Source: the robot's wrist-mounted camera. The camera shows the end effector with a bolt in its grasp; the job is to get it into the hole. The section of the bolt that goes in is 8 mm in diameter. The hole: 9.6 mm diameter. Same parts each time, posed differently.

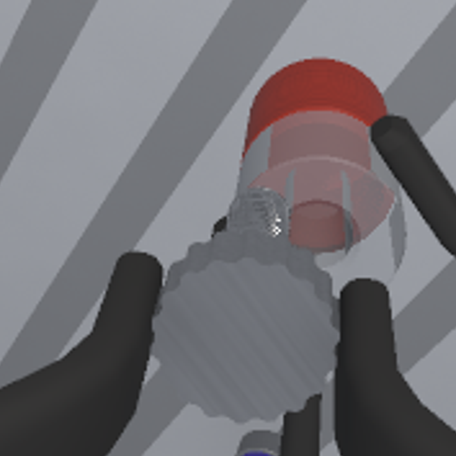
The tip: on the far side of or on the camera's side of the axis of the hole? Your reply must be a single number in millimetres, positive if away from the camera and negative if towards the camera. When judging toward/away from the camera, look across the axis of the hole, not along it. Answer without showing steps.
-6.6

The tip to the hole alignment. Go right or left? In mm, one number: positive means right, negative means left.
7.6

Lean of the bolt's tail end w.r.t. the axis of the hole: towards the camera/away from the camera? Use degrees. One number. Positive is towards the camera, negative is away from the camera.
0
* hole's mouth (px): (317, 240)
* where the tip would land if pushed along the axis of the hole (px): (262, 191)
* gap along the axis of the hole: 7.8 mm

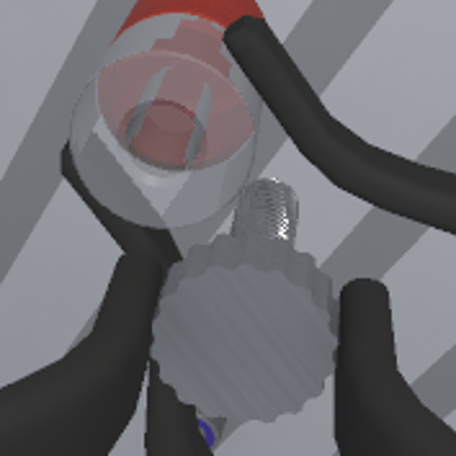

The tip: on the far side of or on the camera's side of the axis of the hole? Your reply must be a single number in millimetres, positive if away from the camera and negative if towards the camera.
4.1

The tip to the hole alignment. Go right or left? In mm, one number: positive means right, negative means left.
-14.7

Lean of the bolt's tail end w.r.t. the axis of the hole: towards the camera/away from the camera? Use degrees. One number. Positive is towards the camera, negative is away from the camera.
-3
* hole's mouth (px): (161, 144)
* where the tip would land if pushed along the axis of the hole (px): (268, 199)
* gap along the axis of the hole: 1.8 mm

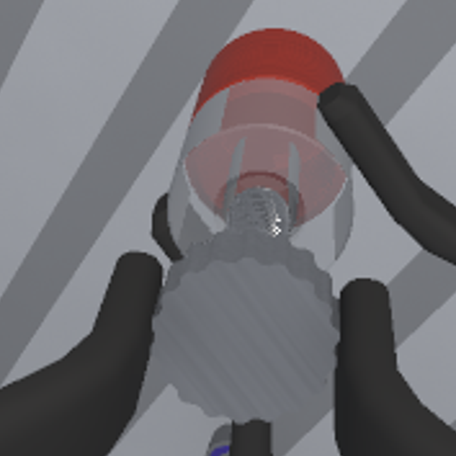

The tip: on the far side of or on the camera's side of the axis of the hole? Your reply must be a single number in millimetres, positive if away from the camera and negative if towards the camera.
0.0

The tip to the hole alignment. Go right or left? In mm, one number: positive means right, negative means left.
0.0

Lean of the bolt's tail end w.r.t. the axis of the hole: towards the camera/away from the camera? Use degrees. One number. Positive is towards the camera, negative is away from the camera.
0
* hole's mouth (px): (259, 214)
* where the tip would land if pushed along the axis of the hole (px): (259, 214)
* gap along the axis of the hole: 0.1 mm

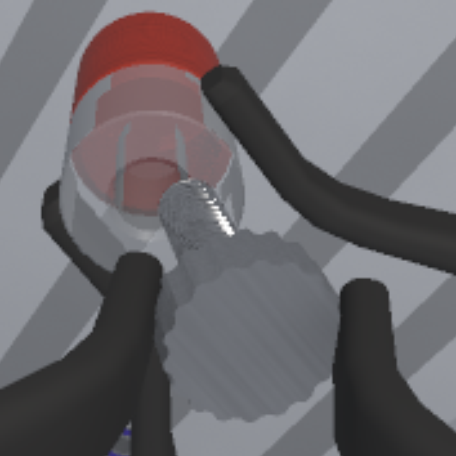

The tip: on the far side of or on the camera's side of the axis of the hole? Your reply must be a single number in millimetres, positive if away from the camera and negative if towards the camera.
0.3

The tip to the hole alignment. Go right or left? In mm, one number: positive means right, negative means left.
-4.5

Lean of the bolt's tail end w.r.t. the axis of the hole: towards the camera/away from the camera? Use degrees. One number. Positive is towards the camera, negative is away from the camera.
-2
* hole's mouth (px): (152, 200)
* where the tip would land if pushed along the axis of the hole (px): (187, 200)
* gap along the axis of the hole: 1.7 mm

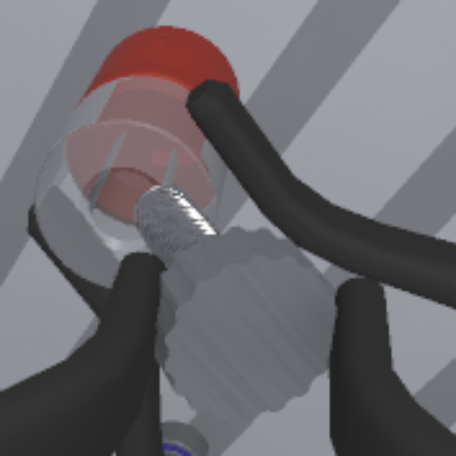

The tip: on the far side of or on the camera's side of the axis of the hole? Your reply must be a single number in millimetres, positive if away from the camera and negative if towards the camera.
-2.2

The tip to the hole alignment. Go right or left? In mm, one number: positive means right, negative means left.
-4.6
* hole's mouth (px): (124, 209)
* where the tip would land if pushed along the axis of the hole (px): (164, 206)
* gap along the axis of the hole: 1.6 mm

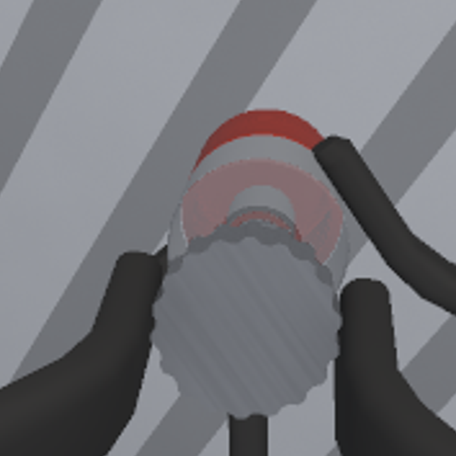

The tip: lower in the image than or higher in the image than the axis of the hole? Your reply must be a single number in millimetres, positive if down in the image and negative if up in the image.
-0.7

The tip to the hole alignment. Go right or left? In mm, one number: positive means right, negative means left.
0.0

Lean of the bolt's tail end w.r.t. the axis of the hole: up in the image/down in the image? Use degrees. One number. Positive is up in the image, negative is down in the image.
0
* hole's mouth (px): (257, 249)
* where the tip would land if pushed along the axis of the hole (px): (258, 244)

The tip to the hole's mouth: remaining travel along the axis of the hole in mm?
Can't tell exactly from nearly end-on: probably 0 to 9 mm. A look from the side would help.

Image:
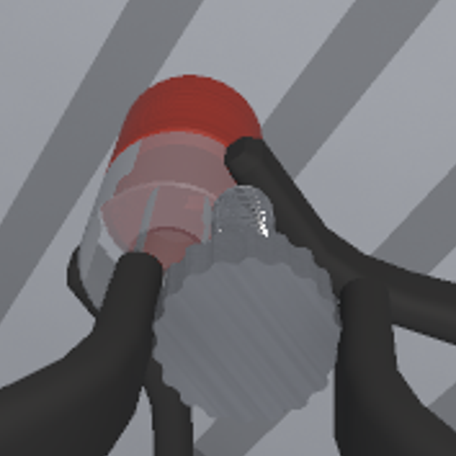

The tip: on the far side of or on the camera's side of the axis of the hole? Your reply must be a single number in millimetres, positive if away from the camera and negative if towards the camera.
-9.1

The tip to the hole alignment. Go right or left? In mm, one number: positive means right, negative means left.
-8.5
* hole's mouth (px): (167, 267)
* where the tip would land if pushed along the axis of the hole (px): (242, 212)
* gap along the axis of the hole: 0.3 mm
